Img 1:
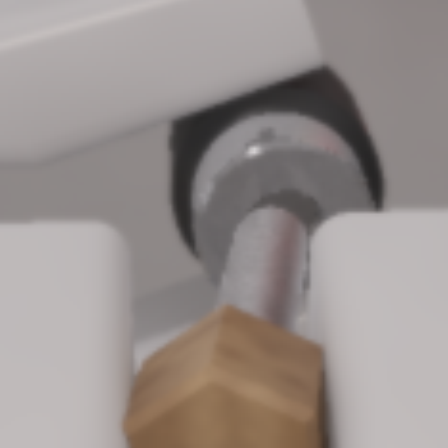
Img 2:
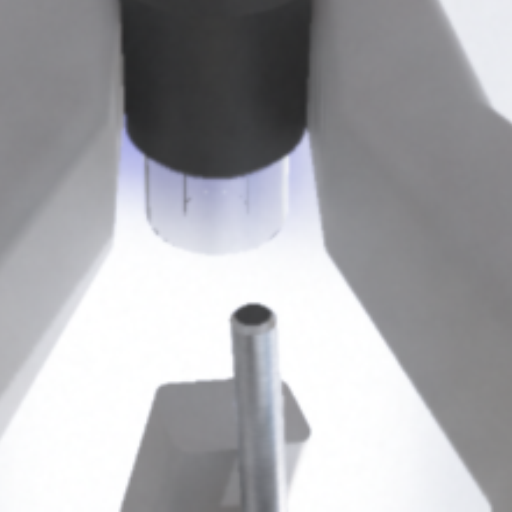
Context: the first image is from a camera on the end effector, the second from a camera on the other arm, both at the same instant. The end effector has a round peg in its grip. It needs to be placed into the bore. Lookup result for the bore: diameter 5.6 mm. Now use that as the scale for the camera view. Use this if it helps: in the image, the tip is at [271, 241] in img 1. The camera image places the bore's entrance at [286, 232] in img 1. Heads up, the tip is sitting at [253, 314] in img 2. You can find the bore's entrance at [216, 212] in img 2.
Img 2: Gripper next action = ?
Tilt the round peg's back end 3° left and 6° to the far side, pivoting on its tip. Shift the round peg 3.4 mm left. Then push it straight in.
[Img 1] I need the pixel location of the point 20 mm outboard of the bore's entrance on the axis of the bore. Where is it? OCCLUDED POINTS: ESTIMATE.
[308, 335]
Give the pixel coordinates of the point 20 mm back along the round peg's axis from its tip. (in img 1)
[248, 350]
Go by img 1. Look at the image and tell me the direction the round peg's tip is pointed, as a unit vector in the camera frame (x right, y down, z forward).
[0.10, -0.29, 0.95]
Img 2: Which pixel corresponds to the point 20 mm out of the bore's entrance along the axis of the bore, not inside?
[216, 378]
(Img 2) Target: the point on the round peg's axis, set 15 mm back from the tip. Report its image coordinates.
[260, 443]
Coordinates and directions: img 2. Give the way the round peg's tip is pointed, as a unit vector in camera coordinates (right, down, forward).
[-0.07, -0.93, -0.35]
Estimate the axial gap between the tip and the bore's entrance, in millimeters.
11.3 mm
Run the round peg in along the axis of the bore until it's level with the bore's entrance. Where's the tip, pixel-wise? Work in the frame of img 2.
[254, 216]
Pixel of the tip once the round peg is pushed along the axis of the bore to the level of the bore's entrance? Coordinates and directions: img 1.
[261, 190]
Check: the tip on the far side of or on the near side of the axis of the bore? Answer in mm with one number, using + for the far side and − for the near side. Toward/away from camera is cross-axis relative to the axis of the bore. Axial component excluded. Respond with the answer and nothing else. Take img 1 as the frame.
-3.2
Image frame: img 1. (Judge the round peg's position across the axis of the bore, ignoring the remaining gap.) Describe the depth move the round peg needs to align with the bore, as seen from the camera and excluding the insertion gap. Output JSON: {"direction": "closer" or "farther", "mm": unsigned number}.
{"direction": "farther", "mm": 3.2}
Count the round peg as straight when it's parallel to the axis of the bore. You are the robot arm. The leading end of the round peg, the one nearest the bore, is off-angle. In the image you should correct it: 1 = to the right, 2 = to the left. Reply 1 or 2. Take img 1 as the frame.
2
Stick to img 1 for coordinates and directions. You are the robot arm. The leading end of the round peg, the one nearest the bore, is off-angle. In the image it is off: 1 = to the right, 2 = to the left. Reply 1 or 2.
1
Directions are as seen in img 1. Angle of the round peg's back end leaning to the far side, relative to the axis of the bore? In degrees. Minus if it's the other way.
-2
